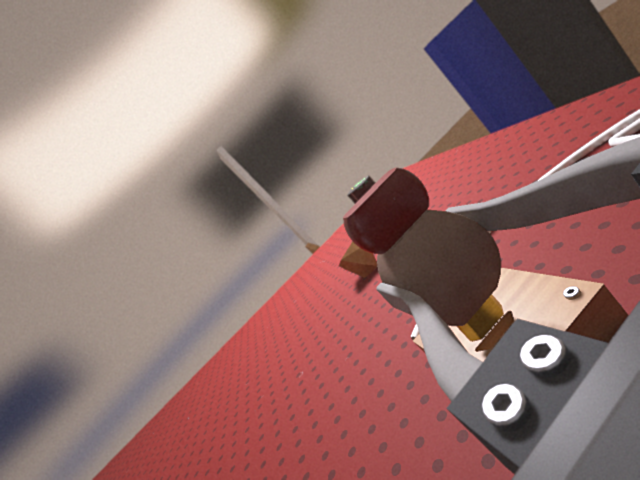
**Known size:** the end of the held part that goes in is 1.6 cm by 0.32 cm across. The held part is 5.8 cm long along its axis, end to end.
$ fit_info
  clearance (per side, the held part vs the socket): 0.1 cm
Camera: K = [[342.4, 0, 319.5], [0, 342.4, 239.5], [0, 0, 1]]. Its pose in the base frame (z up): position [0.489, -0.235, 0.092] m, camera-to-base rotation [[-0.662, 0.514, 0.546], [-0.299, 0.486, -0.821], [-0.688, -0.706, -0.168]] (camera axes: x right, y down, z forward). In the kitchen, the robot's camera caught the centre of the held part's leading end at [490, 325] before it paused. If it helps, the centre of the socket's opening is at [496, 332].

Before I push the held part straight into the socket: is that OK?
Yes. It's lined up and straight, so guide it straight in.
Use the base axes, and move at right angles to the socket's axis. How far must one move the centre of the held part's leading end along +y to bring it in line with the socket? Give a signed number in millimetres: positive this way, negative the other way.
0
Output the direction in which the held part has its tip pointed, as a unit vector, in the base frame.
[0.00, 0.00, -1.00]
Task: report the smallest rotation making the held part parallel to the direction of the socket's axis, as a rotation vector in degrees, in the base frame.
[0, 0, 0]
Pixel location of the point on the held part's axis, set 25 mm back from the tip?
[441, 271]
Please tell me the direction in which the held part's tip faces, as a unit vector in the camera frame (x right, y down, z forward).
[0.69, 0.71, 0.17]
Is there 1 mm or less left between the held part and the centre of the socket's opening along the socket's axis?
no
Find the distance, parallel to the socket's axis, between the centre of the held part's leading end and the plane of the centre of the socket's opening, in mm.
3 mm
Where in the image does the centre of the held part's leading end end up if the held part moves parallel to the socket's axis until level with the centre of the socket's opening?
[496, 332]
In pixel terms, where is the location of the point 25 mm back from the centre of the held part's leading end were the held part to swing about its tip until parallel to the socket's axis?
[441, 271]
